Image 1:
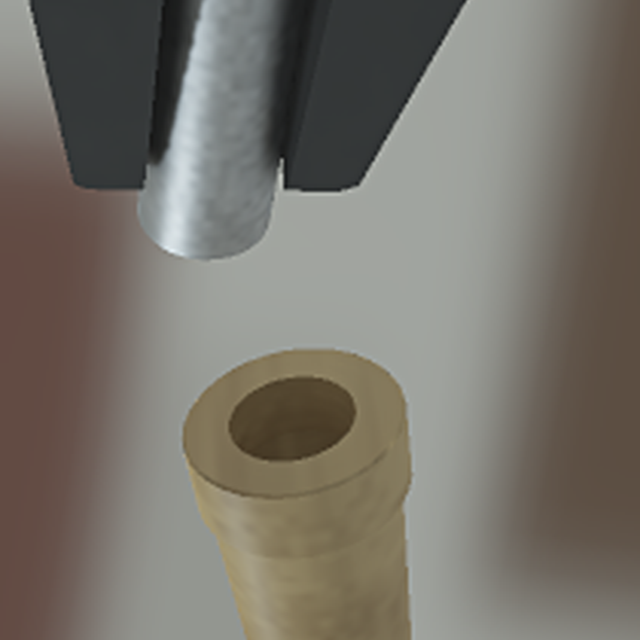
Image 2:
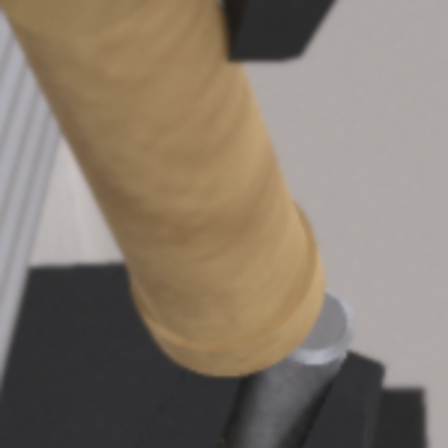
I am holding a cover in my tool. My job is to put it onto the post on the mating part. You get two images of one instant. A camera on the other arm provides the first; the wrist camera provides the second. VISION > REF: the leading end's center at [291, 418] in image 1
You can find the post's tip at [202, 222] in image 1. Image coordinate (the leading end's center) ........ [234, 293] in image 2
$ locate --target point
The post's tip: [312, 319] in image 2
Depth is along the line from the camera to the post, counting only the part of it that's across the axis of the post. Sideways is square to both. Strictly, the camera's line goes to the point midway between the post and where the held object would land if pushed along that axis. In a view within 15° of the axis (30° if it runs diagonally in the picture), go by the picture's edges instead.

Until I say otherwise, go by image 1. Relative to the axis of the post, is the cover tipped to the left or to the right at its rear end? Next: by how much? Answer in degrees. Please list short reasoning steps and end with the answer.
Leading end at [291, 418]
30 mm back along its center line: [327, 625]
If it were straight, that would be at [251, 590]
The difference has a component of 79.1 px to the right
At about 9.08 px/mm, that's 79.1 / 9.08 = 8.7 mm
Its rear end leans asin(8.7 / 30) = 17° that way, so its leading end points to the left
Answer: 17° right

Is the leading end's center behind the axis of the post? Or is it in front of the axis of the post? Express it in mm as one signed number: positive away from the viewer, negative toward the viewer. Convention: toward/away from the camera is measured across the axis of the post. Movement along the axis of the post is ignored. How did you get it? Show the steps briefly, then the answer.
Image 1: leading end at [291, 418], post at [202, 222]
Image 2: leading end at [234, 293], post at [312, 319]
Let g be the gap along the axis, d the offset away from image 1's camera, and s the offset to the right in image 1
s ≈ 11.0 mm
In image 1 it looks 16.5 mm out along the axis: 0.74 g - 0.68 d + 0.04 s = 16.5
In image 2 it looks -0.3 mm out along the axis: 0.51 g + 0.85 d - 0.15 s = -0.3
Solving: g = 14.9 mm, d = -7.4 mm
Answer: -7.4

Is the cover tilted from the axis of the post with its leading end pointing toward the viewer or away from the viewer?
away

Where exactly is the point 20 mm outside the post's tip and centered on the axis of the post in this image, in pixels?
[183, 375]

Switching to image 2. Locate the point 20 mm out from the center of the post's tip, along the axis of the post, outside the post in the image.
[345, 236]

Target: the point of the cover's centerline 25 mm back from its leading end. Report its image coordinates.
[190, 191]

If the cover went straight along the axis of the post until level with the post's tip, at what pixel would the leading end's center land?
[217, 352]

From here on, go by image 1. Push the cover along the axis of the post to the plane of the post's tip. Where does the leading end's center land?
[318, 302]
